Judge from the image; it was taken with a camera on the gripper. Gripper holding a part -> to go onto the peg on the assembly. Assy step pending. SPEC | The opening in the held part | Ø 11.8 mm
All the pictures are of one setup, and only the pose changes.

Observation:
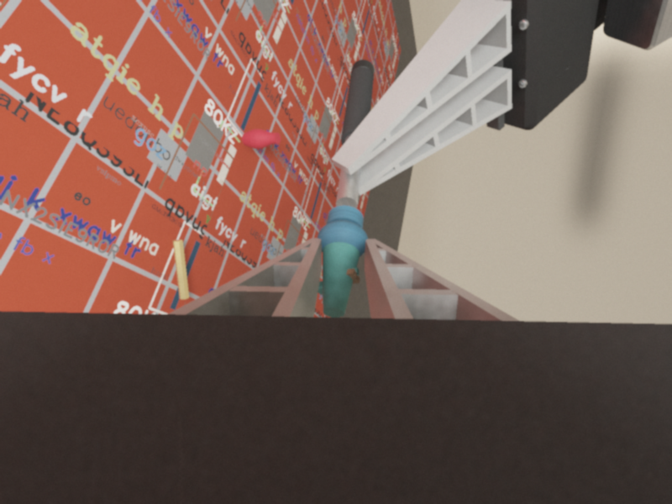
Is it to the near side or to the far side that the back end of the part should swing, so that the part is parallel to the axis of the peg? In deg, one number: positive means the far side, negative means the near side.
0

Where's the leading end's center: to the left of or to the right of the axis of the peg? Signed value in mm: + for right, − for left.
0.2

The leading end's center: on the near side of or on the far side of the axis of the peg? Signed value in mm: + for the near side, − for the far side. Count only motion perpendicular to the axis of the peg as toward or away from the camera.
0.1

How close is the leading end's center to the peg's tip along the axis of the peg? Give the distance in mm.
8.6 mm

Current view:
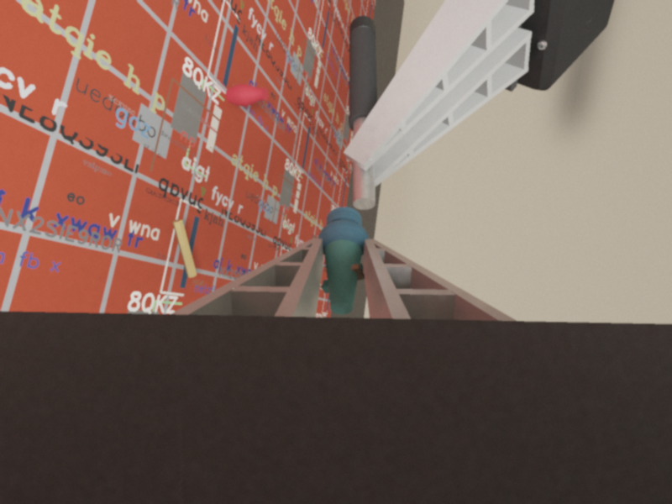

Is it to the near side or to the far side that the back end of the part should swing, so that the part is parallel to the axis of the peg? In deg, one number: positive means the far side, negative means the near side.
18

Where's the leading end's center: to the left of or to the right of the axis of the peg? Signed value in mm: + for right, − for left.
-9.9

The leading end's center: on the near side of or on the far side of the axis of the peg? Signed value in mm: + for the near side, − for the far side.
-4.6

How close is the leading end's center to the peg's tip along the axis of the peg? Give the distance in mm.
6.3 mm

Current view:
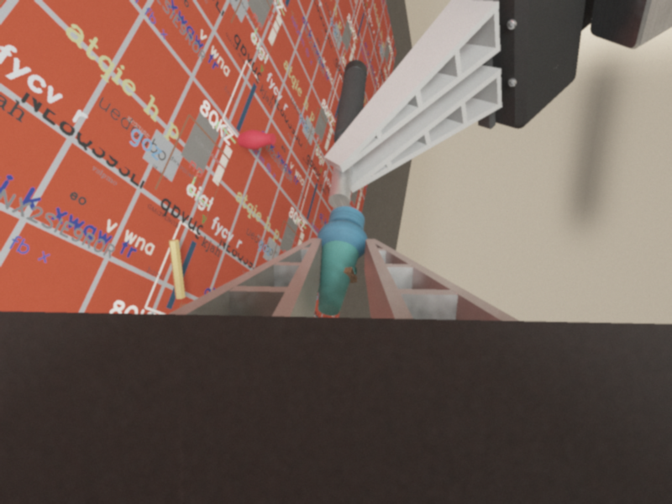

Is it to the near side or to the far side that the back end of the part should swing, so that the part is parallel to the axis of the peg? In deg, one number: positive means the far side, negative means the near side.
2

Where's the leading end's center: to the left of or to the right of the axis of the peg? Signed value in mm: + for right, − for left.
5.0

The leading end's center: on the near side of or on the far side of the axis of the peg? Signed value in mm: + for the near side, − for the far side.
0.5

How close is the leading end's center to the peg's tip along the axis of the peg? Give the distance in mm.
11.4 mm

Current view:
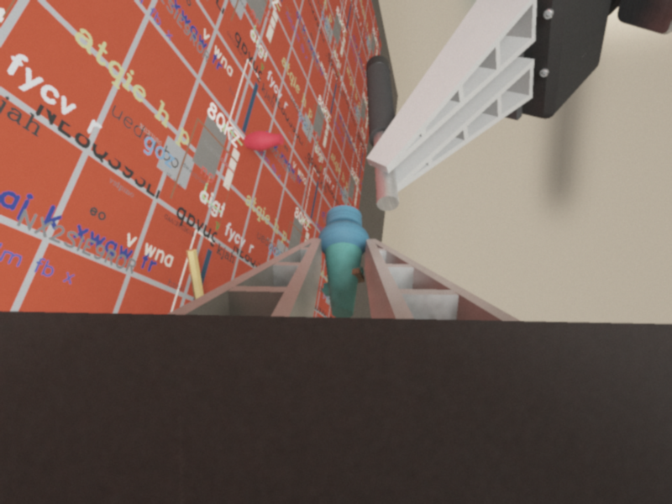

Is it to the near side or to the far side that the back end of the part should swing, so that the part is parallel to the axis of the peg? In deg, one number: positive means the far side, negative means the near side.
0

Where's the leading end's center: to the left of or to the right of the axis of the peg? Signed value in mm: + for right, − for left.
-21.9

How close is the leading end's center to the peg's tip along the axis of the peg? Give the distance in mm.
7.7 mm

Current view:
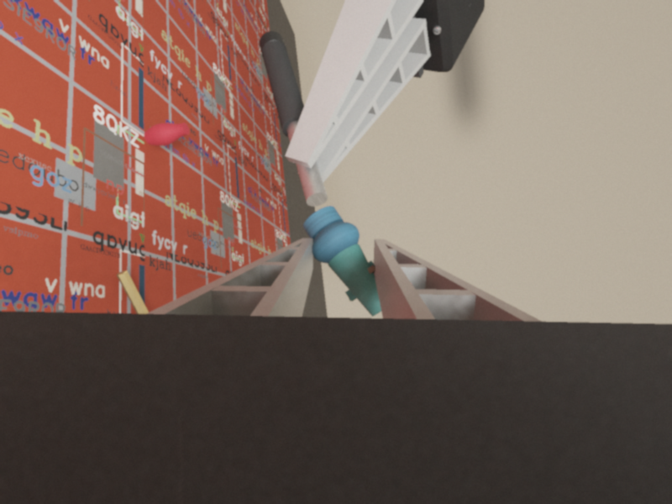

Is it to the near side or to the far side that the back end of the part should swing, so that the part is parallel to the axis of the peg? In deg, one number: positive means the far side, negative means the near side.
-12

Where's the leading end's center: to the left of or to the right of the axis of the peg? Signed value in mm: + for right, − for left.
-1.6

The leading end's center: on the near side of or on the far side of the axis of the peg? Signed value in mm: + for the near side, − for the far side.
4.9

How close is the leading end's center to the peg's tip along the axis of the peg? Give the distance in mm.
13.4 mm
